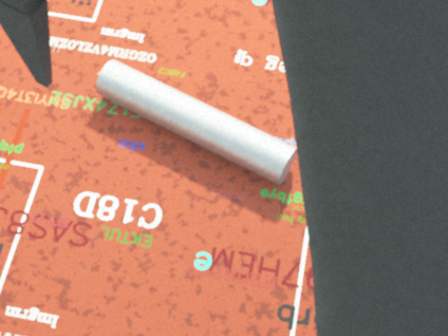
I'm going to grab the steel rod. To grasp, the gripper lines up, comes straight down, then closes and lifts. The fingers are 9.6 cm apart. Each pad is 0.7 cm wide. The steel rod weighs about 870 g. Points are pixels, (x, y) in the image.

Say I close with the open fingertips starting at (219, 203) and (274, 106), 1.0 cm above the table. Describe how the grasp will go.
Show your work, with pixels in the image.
Way in: clear.
The fingers overlap it by 2.0 cm from their tips.
Width at the pads: 3.0 cm
Once gripped, the pads press on it head-on.
Weight: about 870 g
Center of mass: (194, 120), 4.7 cm horizontally from the middle of where it's gripped
That's more twist than the pads can resist.
Answer: It swings in the fingers, since they grip too far from its center of mass.
